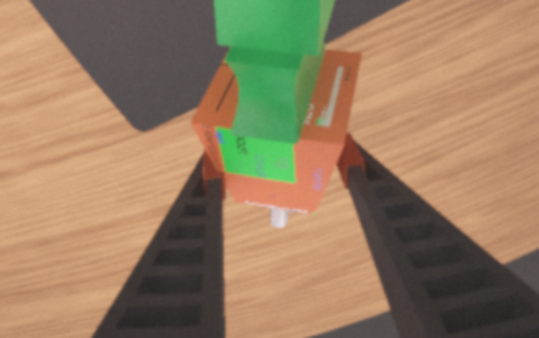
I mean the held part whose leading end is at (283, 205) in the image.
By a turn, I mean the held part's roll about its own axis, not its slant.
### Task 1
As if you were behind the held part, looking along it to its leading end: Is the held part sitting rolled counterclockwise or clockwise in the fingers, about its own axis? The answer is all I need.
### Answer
clockwise
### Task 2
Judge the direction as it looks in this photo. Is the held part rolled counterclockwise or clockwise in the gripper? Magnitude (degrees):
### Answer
clockwise, 19°
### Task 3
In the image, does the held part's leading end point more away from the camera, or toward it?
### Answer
away
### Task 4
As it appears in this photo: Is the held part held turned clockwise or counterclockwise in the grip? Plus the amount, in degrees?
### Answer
clockwise, 19°
